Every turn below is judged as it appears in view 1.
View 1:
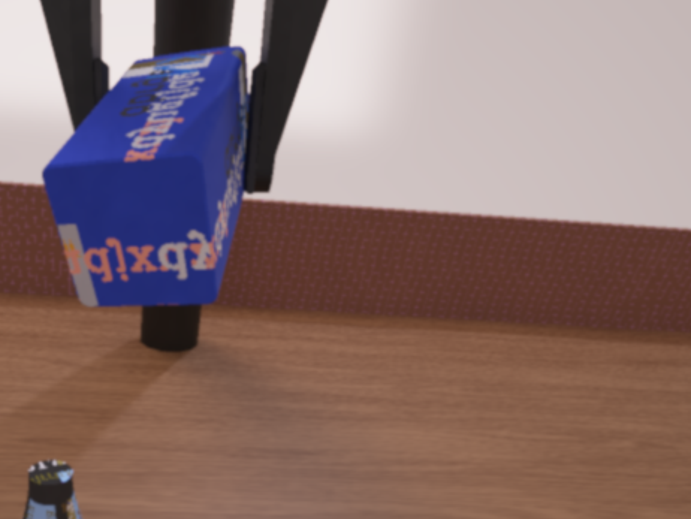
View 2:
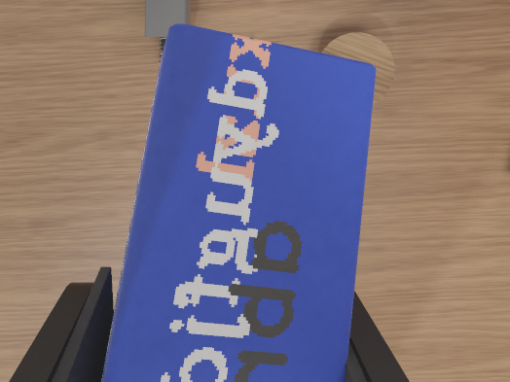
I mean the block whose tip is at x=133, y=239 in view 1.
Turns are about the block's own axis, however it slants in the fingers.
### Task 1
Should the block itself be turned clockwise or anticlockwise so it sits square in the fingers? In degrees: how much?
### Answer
clockwise, 10.2°
